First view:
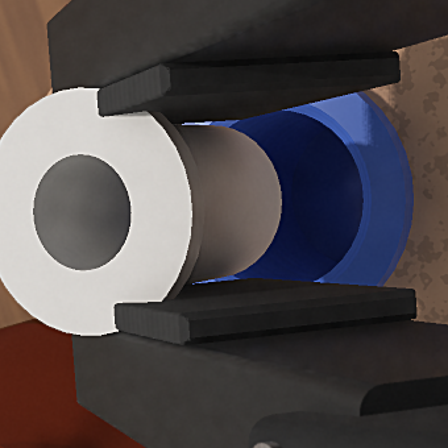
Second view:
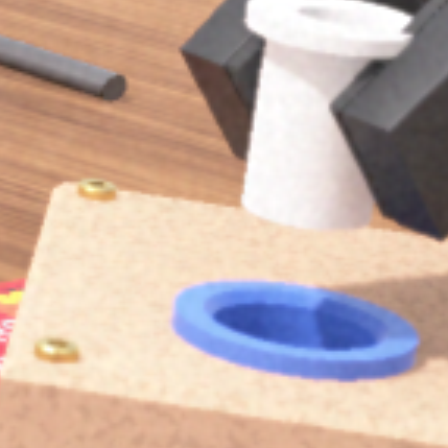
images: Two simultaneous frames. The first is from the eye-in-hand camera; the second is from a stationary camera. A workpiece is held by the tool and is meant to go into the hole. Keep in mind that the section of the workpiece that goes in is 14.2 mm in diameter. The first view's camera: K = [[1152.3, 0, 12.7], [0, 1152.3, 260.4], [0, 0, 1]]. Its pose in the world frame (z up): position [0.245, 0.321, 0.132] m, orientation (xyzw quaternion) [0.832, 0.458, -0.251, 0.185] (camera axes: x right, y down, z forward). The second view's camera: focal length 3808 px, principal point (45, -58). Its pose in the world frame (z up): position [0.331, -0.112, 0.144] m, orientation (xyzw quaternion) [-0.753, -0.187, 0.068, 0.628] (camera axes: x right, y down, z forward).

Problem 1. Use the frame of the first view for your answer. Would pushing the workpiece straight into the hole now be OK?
Yes. It's lined up and straight, so push it straight in.
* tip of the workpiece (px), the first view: (209, 202)
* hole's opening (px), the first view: (269, 200)
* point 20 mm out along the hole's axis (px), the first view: (176, 209)
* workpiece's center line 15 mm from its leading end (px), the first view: (127, 208)
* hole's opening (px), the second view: (296, 319)
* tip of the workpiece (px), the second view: (306, 211)
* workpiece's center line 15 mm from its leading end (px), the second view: (326, 79)
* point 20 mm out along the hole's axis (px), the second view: (322, 145)
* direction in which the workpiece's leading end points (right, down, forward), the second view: [-0.13, 0.97, 0.20]
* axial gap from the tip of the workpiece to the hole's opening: 1.24 cm
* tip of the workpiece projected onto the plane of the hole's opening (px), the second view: (290, 318)
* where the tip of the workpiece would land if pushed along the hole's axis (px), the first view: (264, 197)
